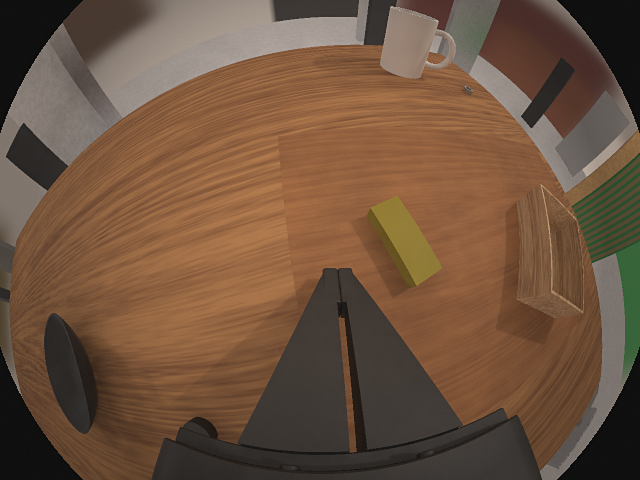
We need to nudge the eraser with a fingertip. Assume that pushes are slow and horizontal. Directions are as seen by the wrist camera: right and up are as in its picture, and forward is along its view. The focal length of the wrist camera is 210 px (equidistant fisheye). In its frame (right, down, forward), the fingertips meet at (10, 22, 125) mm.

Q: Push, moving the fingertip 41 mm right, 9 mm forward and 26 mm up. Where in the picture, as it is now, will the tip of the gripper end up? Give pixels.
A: (395, 233)

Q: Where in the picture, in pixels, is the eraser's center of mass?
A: (404, 240)

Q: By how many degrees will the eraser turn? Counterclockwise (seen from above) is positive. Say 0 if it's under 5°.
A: -18
